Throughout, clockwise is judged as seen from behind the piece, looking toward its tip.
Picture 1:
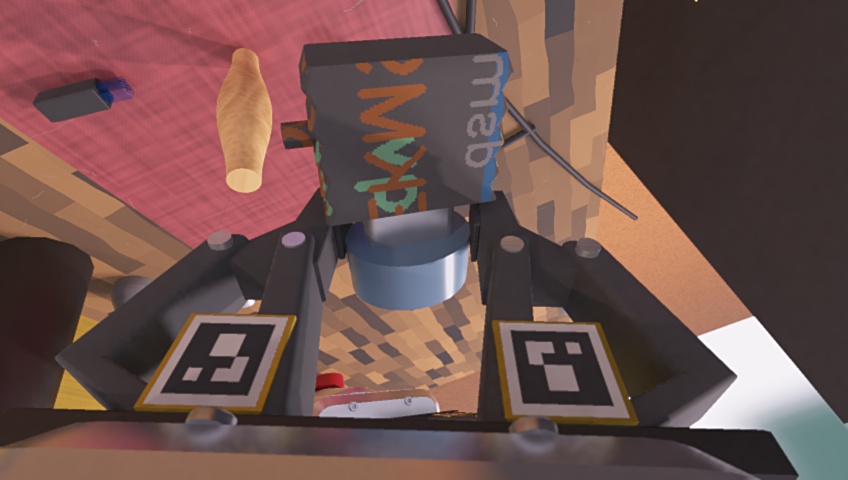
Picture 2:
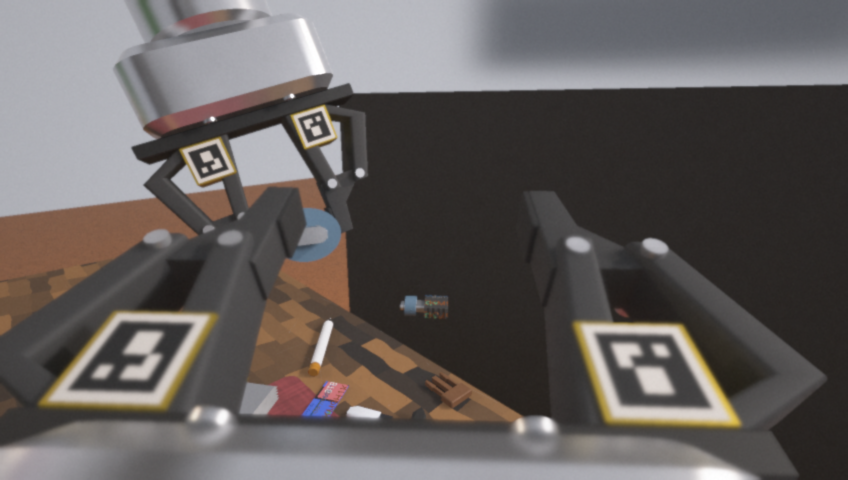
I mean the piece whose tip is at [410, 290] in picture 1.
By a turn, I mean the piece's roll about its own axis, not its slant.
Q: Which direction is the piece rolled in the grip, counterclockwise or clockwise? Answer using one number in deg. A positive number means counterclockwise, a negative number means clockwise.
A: 17

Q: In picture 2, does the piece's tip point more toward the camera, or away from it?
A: toward
